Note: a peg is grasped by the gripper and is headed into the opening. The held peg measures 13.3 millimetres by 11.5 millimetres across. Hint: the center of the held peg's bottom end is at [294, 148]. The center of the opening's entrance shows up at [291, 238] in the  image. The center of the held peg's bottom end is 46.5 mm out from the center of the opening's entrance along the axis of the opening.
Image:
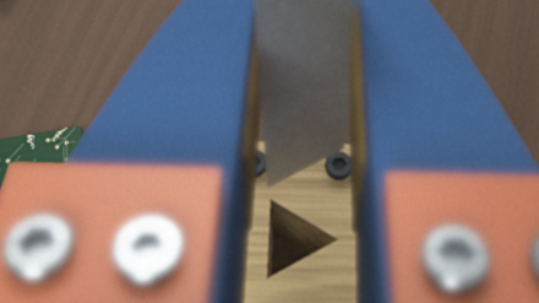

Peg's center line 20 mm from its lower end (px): [294, 91]
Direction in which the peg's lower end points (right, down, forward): [-0.01, 0.53, 0.85]
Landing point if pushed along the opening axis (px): [294, 239]
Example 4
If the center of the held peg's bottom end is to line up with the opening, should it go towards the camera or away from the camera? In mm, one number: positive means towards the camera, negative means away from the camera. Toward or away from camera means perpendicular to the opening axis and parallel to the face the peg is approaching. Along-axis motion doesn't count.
0
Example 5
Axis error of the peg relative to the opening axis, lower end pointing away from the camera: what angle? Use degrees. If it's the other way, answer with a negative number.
0
